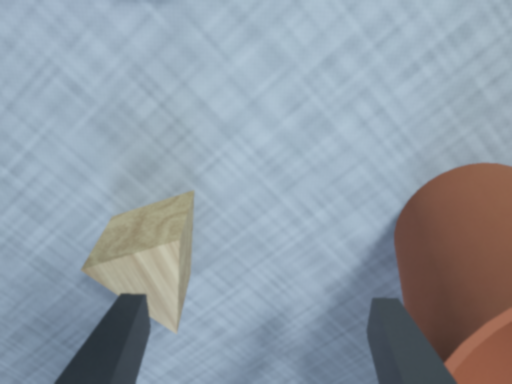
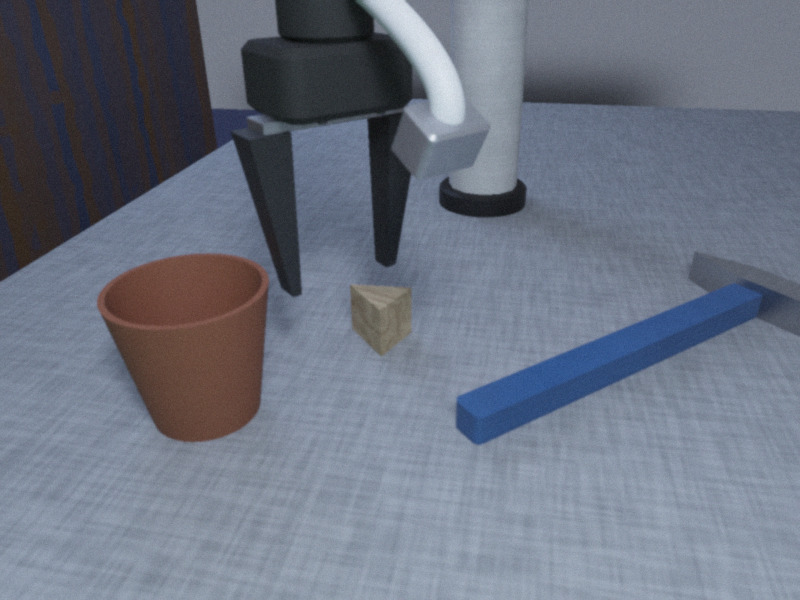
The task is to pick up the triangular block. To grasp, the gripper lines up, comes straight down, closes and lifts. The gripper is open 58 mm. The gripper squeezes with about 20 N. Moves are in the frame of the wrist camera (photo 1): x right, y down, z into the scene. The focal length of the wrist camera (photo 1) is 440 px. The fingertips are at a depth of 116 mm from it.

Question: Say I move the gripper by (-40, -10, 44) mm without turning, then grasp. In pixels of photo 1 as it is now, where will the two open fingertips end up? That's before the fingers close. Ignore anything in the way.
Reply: (69, 250) and (228, 253)

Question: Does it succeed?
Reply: Yes

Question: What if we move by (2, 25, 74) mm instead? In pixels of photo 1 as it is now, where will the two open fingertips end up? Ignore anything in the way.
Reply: (195, 323) and (330, 325)

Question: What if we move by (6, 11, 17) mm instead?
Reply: (184, 329) and (375, 333)

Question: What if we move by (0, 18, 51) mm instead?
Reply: (181, 322) and (334, 325)
